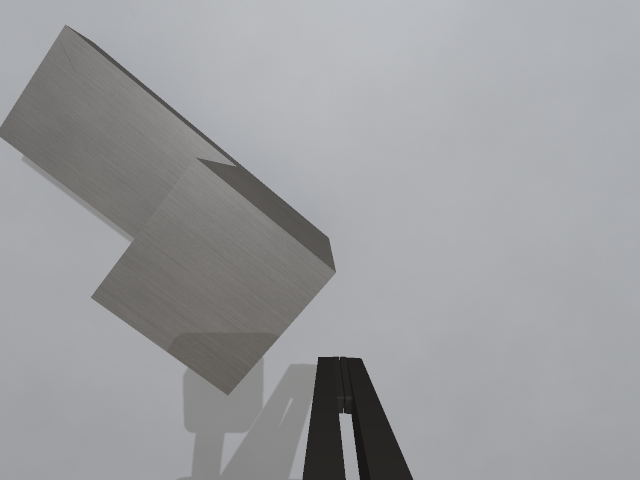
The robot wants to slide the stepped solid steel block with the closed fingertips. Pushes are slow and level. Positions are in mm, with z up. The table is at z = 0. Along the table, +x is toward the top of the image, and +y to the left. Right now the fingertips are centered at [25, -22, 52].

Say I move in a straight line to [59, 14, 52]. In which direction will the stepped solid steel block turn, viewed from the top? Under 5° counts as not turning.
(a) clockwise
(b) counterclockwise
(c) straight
c

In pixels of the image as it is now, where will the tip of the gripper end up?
[237, 272]

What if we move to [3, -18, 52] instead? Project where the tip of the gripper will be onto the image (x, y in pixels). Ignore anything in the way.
[328, 415]

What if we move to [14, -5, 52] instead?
[292, 390]
